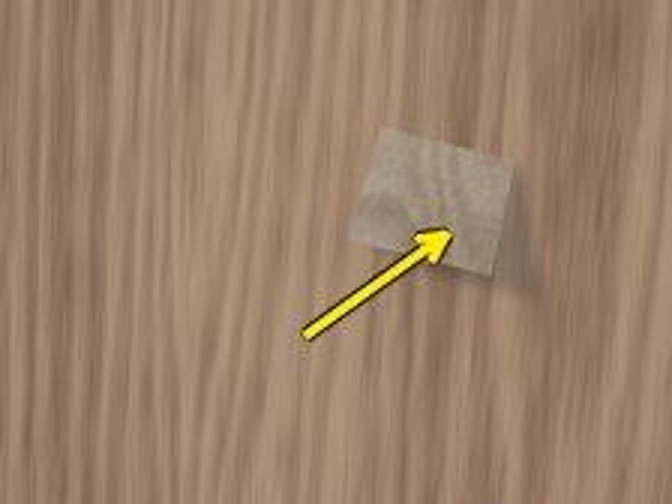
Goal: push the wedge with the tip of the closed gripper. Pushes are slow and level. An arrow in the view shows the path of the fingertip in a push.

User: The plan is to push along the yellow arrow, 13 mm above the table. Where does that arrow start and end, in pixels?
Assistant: From (307, 334) to (445, 235)

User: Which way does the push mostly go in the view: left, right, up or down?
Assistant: right

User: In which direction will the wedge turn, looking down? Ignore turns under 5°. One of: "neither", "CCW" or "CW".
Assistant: CCW
